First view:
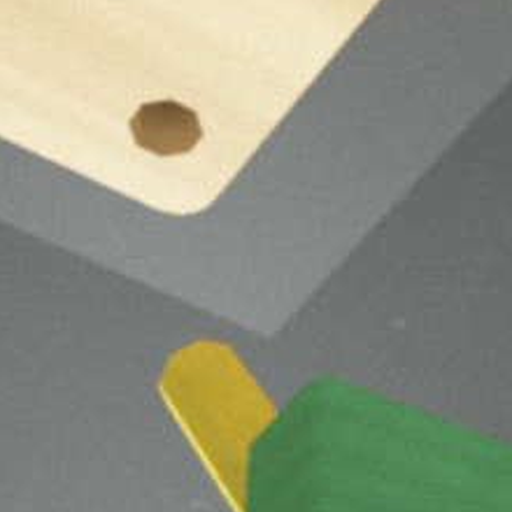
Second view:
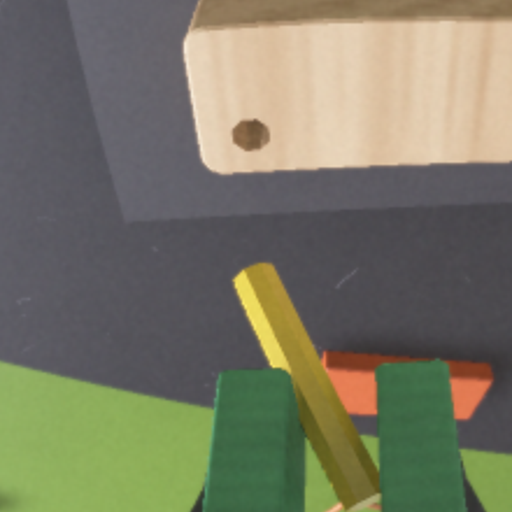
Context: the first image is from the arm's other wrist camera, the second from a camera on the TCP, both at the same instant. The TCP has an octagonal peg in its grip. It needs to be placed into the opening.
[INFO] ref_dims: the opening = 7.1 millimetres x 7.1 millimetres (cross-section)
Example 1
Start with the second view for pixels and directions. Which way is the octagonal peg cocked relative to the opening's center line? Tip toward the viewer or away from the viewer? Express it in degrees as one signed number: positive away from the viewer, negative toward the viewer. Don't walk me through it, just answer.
-11

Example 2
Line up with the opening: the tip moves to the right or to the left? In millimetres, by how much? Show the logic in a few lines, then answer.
Tip at (254, 276), opening at (250, 135)
Gap along the axis ≈ 32.5 mm
Pushed straight in, it lands at (262, 153)
Its miss has a component of 13.7 px to the right
Scale that way ≈ 5.25 px/mm
Offset = 13.7 / 5.25 = 2.6 mm
So: 2.6 mm left

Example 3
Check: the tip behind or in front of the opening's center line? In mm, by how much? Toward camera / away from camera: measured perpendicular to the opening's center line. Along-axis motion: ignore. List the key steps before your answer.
The second view: tip at (254, 276), opening at (250, 135)
The first view: tip at (198, 375), opening at (166, 128)
Let g be the gap along the axis, d the offset away from the second view's camera, and s the offset to the right in the second view
s ≈ 2.6 mm
In the second view it looks 21.7 mm out along the axis: 0.57 g + 0.82 d - 0.01 s = 21.7
In the first view it looks 4.8 mm across the axis (right is positive): 0.82 d + 0.57 s = 4.8
Solving: g = 32.3 mm, d = 4.0 mm
So: 4.0 mm behind

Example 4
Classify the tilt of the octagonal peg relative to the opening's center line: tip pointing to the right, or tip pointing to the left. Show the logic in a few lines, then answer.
Tip at (254, 276)
30 mm back along its center line: (337, 446)
If it were straight, that would be at (247, 445)
The difference has a component of 93.8 px to the right
At about 7.46 px/mm, that's 93.8 / 7.46 = 12.6 mm
Its back end leans asin(12.6 / 30) = 25° that way, so its tip points to the left
So: Left
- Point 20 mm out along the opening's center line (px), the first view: (151, 265)
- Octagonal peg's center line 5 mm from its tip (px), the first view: (220, 408)
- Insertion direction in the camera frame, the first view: [-0.08, -0.67, 0.74]
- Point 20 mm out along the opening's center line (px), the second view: (243, 203)
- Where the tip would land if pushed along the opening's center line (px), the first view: (213, 135)
